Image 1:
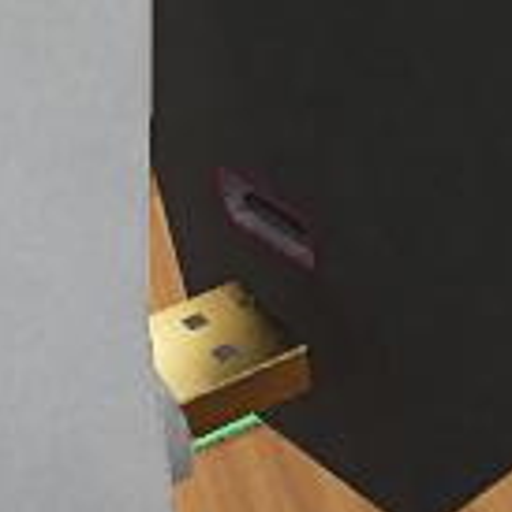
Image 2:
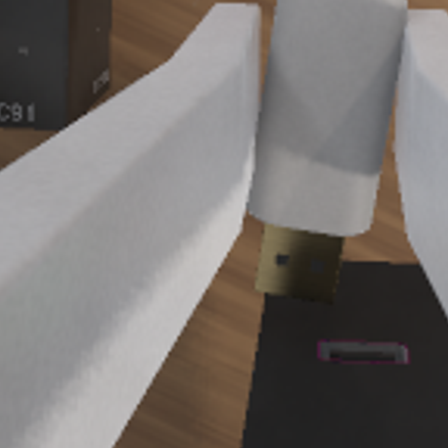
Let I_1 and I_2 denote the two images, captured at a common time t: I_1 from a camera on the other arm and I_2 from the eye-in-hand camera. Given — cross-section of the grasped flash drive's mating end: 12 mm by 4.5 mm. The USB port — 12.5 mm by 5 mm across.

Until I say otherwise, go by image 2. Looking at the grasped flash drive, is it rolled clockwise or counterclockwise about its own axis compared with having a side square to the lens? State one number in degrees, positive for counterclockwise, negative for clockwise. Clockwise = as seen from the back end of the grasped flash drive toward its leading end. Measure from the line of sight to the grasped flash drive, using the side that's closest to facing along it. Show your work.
Across its leading end, its midline runs from (254, 284) to (333, 297)
Square to the camera, that would run from (254, 283) to (333, 298)
So it's rolled about 2° counterclockwise
Answer: 2
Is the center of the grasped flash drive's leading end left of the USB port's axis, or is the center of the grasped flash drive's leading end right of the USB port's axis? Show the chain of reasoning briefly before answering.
Leading end at (294, 291), USB port at (363, 352)
Gap along the axis ≈ 7.6 mm
Pushed straight in, it lands at (292, 339)
Its miss has a component of 70.7 px left
Scale that way ≈ 6.73 px/mm
Offset = 70.7 / 6.73 = 10.5 mm
Answer: left
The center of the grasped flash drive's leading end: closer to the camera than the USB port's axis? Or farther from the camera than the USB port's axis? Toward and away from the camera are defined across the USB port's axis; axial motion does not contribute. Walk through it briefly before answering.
Image 2: leading end at (294, 291), USB port at (363, 352)
Image 1: leading end at (275, 331), USB port at (265, 218)
Let g be the gap along the axis, d the offset away from image 2's camera, and s the offset to the right in image 2
s ≈ -10.5 mm
In image 2 it looks 7.7 mm out along the axis: 0.87 g + 0.49 d + 0.02 s = 7.7
In image 1 it looks 8.6 mm across the axis (down is positive): 0.78 d - 0.62 s = 8.6
Solving: g = 7.6 mm, d = 2.7 mm
Answer: farther
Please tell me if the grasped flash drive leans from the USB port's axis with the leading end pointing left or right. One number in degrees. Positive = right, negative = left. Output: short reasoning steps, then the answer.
Leading end at (294, 291)
30 mm back along its center line: (327, 100)
If it were straight, that would be at (299, 94)
The difference has a component of 28.2 px right
At about 6.88 px/mm, that's 28.2 / 6.88 = 4.1 mm
Its back end leans asin(4.1 / 30) = 8° that way, so its leading end points left
Answer: -8
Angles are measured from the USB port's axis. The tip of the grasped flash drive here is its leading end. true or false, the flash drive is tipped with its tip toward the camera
false
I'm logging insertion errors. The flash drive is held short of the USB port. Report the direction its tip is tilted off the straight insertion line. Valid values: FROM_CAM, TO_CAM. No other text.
FROM_CAM
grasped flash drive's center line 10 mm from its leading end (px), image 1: (167, 378)
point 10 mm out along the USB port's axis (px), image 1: (173, 269)
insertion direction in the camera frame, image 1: [0.73, -0.49, 0.48]
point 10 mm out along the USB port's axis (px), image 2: (365, 286)
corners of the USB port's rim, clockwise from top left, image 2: (320, 341), (404, 344), (407, 363), (320, 359)
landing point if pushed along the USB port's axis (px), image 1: (344, 289)
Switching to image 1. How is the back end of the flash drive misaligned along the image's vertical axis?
Tilted up
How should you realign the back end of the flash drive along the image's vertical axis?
Tilt it down
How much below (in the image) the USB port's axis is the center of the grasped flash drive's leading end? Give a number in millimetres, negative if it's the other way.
8.9
